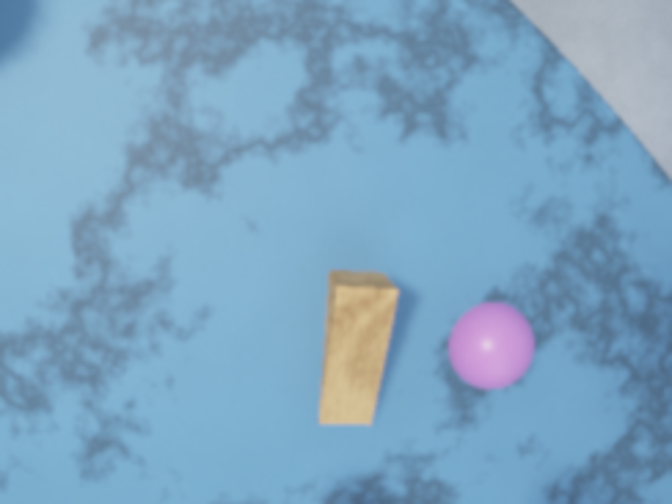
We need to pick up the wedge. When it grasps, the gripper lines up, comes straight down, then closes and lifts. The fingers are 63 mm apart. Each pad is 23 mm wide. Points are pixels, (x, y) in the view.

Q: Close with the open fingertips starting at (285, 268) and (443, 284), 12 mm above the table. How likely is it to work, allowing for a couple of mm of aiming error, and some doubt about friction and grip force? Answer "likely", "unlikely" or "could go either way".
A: likely
